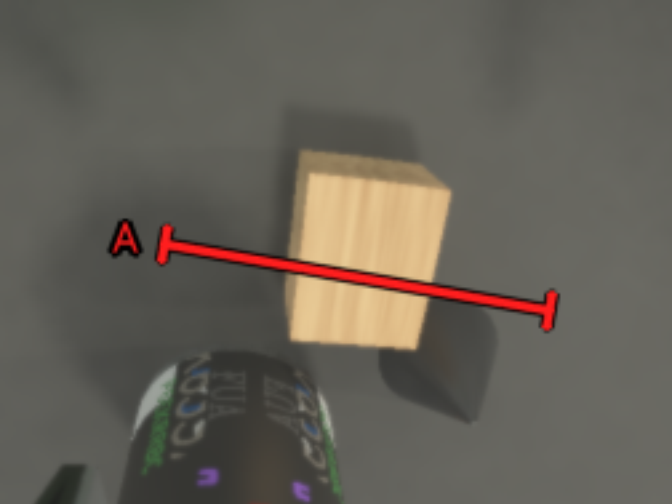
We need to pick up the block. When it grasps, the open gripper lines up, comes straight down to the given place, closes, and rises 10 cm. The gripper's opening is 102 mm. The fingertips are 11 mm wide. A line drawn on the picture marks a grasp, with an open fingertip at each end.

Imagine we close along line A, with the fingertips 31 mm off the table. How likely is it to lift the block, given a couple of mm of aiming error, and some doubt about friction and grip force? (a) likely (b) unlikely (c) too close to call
b
